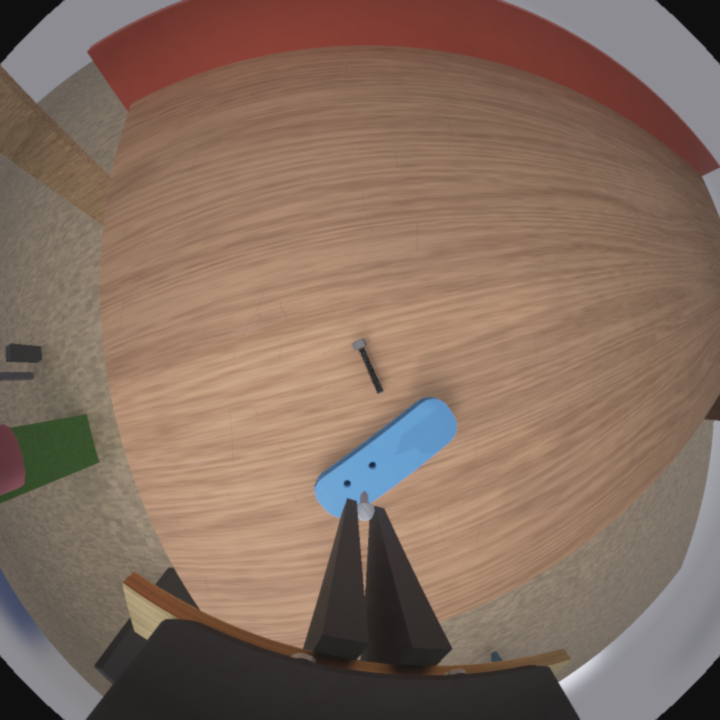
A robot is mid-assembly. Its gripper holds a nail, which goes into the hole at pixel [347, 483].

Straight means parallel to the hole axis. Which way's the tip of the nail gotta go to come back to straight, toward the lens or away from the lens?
Toward
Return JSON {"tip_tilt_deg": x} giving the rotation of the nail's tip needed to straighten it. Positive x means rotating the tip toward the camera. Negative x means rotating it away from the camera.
{"tip_tilt_deg": 4}
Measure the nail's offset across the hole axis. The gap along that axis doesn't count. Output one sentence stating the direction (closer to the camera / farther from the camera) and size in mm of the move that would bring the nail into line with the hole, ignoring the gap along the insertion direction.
Move it 10.3 mm farther from the camera.
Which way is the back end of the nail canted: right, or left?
It's canted left.
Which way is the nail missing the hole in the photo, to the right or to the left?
It's missing it to the right.
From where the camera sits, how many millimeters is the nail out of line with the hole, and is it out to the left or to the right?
9.9 mm, to the right
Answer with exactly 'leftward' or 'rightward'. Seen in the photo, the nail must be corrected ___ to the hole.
leftward
